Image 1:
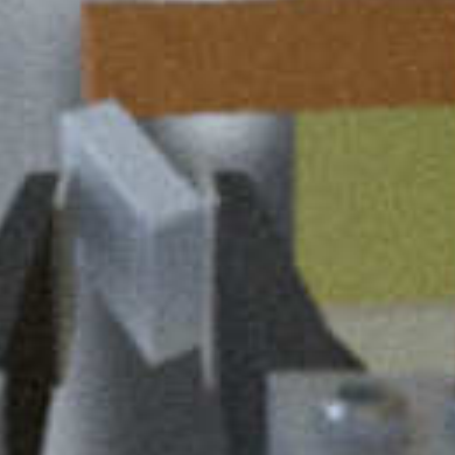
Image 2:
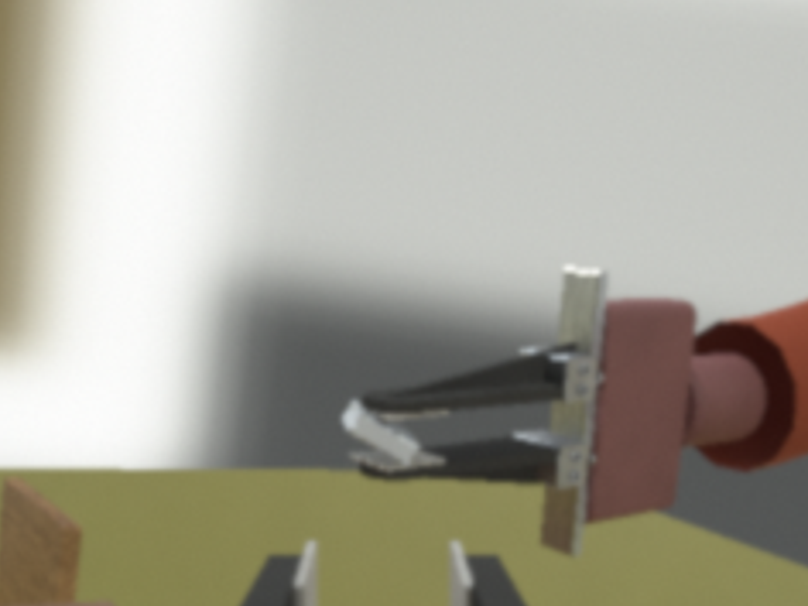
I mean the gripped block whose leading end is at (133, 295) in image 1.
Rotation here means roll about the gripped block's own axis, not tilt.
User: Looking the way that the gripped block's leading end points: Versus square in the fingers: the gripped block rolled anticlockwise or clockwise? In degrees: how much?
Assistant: 29° anticlockwise
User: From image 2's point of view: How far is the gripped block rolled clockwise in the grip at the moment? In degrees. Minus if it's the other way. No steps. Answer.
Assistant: 29
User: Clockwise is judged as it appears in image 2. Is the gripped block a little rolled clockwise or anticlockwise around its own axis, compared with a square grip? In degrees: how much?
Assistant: 29° clockwise
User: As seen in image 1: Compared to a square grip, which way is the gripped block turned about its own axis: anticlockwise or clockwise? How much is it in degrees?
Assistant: 29° anticlockwise
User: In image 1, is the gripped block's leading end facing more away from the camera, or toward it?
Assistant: away
